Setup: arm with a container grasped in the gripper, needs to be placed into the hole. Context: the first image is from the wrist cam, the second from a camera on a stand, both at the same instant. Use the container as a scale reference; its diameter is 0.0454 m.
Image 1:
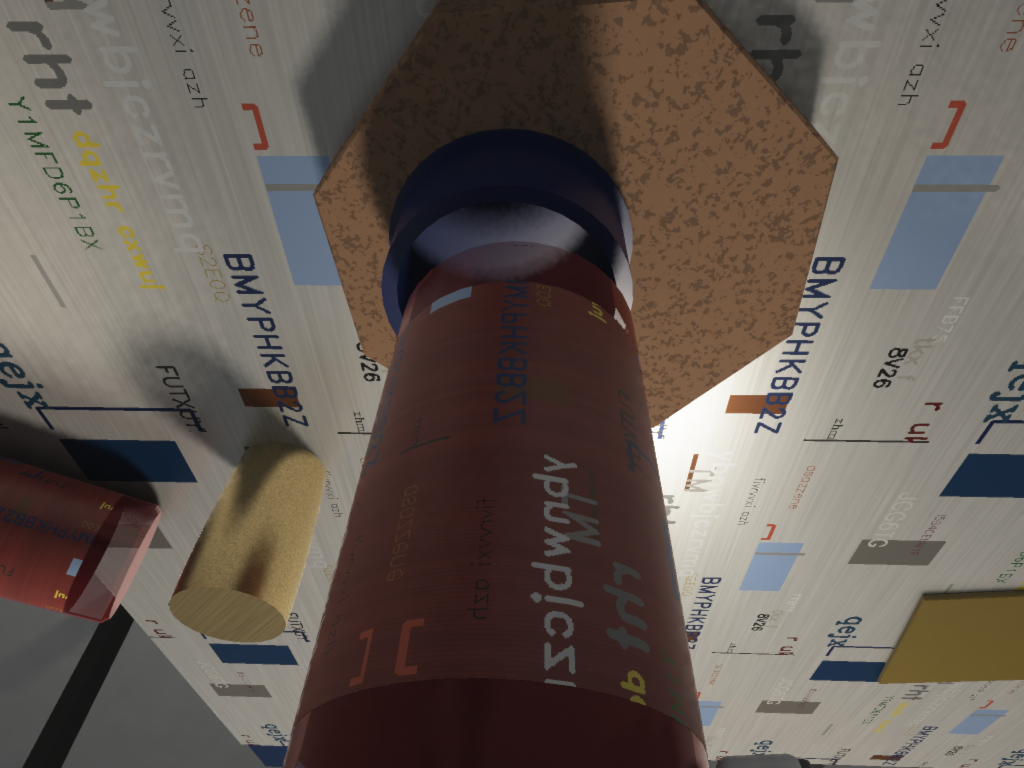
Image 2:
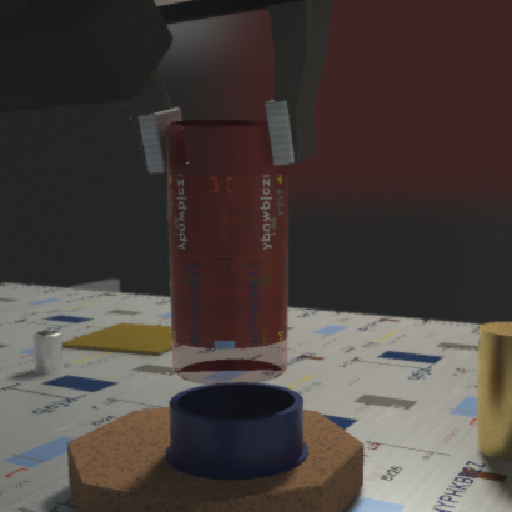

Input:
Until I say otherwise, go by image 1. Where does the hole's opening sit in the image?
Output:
x=506, y=302
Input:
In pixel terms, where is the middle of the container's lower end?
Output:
x=517, y=337
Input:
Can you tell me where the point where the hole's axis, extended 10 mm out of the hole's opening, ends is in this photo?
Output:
x=504, y=332
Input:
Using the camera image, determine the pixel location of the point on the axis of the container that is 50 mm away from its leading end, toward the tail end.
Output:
x=507, y=557
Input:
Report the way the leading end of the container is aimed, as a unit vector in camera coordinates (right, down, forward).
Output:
[0.04, -0.68, 0.73]
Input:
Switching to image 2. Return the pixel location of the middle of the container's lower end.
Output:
x=230, y=371
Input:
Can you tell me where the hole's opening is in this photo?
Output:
x=236, y=400
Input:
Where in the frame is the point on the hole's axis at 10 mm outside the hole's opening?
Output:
x=236, y=375
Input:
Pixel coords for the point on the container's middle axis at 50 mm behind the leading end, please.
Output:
x=228, y=245
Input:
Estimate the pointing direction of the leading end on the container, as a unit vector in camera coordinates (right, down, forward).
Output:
[0.00, 0.98, 0.17]
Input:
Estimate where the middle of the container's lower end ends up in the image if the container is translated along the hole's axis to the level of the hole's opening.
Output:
x=231, y=399
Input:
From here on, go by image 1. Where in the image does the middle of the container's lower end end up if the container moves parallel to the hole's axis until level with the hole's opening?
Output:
x=519, y=303
